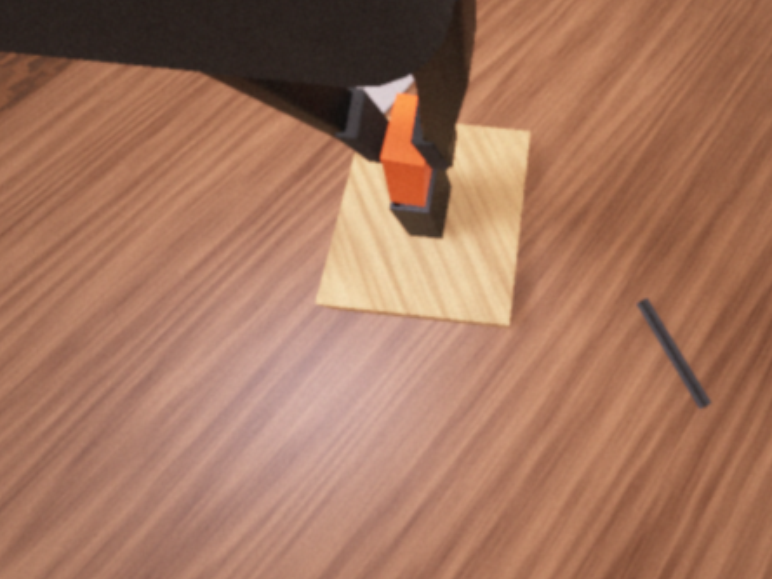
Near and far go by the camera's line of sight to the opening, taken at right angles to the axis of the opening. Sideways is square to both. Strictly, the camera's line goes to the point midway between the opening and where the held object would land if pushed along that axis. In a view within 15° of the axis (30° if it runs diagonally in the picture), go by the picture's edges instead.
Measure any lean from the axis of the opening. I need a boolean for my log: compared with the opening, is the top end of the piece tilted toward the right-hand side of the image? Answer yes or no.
yes
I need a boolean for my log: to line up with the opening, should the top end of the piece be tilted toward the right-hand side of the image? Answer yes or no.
no
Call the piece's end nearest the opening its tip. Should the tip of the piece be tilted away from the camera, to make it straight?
No
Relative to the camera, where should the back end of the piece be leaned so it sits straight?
Away from the camera
